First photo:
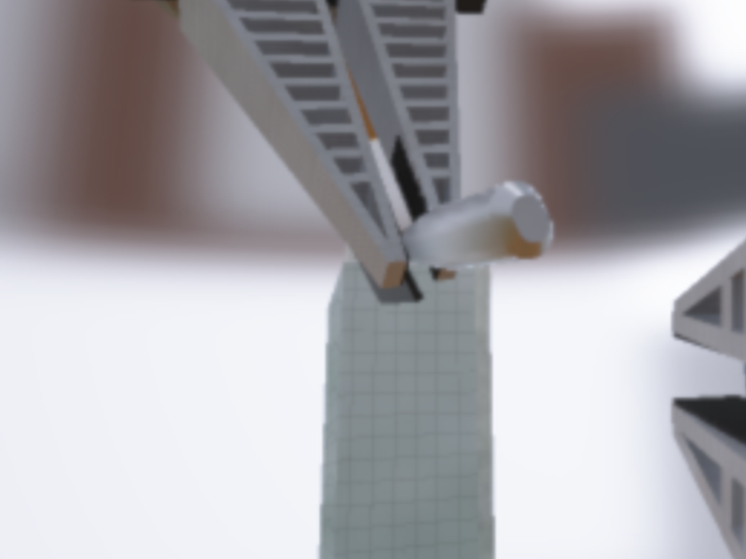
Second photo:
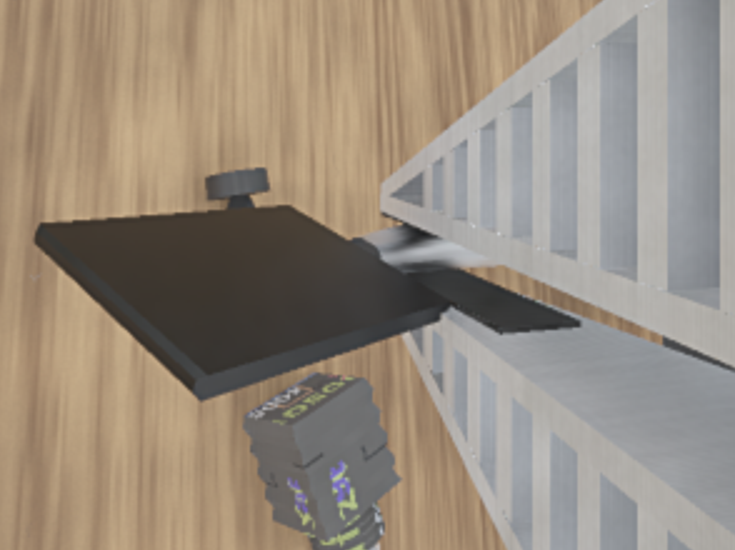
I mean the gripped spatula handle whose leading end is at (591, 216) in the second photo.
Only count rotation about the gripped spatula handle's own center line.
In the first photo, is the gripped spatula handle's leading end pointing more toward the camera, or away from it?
toward

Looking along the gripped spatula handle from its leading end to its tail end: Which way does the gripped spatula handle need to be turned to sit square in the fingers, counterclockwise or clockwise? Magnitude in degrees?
20° clockwise
